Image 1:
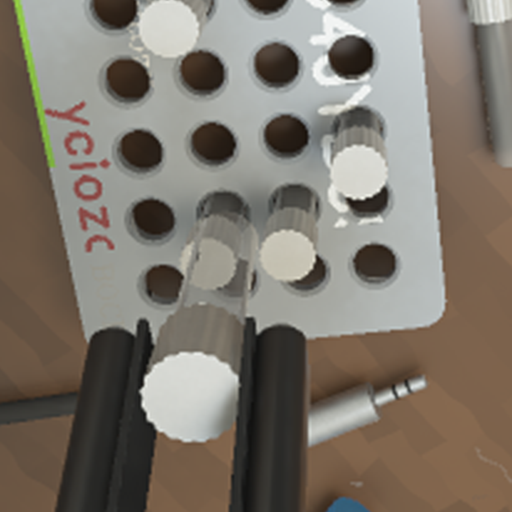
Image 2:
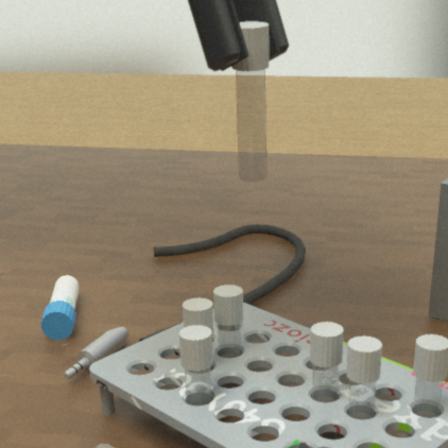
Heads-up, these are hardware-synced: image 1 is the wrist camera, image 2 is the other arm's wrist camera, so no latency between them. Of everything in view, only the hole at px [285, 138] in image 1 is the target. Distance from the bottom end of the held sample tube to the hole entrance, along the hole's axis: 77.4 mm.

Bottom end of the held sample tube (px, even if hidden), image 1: [227, 237]
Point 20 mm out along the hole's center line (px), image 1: [279, 170]
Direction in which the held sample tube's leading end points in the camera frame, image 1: [-0.05, -0.31, 0.95]
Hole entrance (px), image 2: [230, 380]
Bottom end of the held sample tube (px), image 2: [253, 178]
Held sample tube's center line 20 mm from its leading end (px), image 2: [251, 114]
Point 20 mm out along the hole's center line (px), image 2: [228, 331]
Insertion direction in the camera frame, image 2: [0.02, 0.89, 0.46]
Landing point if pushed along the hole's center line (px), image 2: [255, 388]
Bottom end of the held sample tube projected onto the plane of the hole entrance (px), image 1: [269, 90]

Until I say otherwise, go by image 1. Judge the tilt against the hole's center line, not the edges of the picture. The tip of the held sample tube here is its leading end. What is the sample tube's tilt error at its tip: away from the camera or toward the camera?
The tip is off by 2° away from the camera.

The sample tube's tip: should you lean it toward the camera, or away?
toward

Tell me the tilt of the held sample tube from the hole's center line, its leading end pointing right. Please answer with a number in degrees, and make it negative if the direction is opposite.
-1

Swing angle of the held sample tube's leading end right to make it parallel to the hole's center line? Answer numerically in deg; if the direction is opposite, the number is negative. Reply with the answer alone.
+1

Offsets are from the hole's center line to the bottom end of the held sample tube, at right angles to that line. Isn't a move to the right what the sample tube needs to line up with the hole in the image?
Yes

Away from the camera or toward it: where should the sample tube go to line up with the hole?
Away from it

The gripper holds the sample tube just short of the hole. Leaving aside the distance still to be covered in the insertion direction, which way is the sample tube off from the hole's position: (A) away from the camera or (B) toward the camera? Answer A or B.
B

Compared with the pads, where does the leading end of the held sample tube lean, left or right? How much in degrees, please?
2° left
